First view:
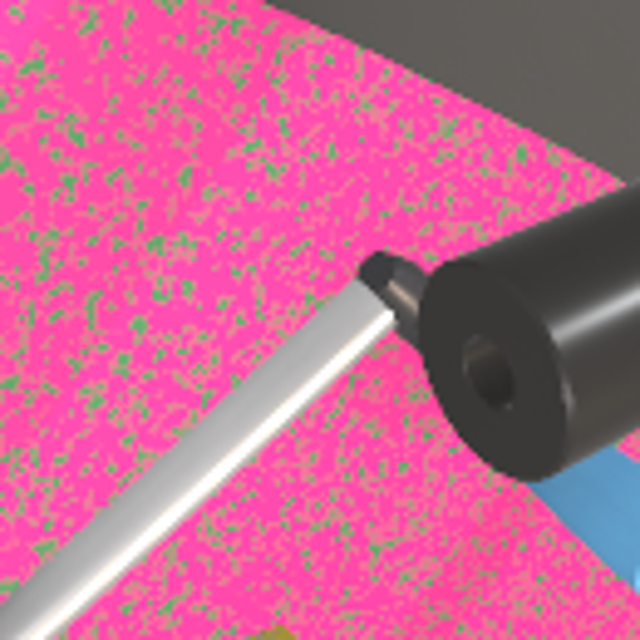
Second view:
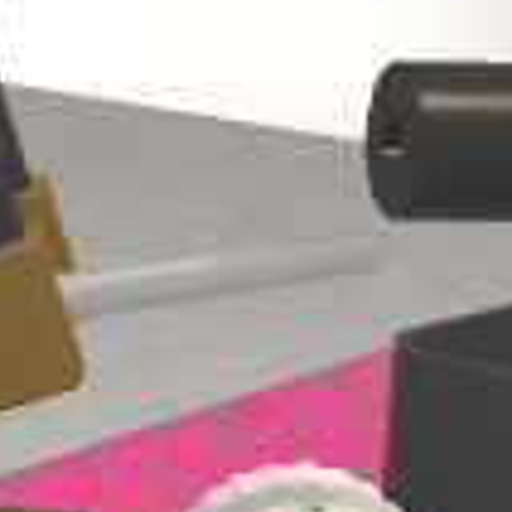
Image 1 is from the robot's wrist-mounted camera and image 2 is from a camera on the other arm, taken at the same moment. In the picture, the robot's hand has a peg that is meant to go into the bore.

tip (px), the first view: [373, 302]
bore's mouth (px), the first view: [488, 374]
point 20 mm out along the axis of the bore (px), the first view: [265, 481]
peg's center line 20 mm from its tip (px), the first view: [187, 475]
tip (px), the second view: [370, 249]
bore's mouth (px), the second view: [391, 140]
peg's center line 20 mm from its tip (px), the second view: [235, 270]
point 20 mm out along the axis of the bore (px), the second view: [212, 137]
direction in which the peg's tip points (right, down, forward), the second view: [0.76, -0.14, 0.63]
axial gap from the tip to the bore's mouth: 1.2 mm
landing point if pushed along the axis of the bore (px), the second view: [381, 249]
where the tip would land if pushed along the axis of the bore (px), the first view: [386, 297]

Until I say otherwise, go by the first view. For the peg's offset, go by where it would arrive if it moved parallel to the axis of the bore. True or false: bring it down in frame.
True

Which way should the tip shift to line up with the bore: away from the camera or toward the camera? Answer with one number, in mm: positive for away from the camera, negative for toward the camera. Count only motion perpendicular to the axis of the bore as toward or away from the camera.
-8.6

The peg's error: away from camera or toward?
Away from the camera.

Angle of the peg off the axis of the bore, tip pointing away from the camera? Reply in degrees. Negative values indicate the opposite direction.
-19

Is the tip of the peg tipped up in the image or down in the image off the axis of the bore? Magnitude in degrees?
18° up

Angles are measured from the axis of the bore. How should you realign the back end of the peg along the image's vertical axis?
Tilt it up

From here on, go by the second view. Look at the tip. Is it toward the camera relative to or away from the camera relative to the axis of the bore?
away

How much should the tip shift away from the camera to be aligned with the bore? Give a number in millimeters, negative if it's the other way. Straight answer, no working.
-2.5
